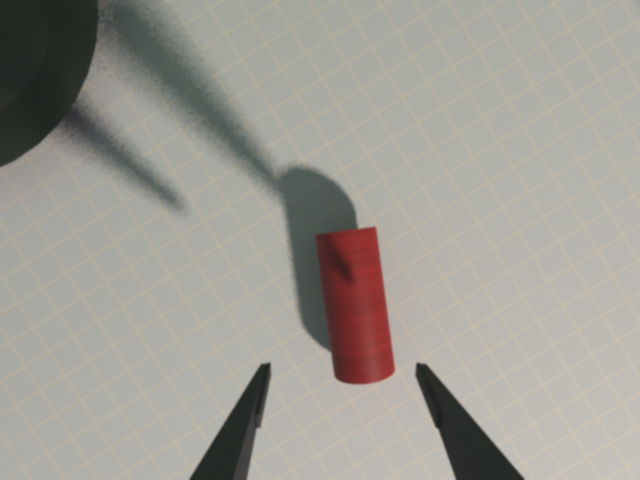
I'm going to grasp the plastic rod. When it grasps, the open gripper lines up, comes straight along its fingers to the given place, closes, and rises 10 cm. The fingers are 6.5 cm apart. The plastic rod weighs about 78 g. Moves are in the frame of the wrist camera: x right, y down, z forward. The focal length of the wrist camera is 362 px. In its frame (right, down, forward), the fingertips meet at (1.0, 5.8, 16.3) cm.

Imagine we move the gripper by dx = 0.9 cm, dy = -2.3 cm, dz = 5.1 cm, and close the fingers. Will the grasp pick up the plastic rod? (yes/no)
yes

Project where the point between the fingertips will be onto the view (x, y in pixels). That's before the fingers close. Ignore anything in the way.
(353, 298)

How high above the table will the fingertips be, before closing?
1.8 cm

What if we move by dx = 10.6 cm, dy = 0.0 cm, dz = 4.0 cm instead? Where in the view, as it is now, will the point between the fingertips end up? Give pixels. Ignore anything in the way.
(527, 343)

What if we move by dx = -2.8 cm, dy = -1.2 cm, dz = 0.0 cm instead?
(282, 341)
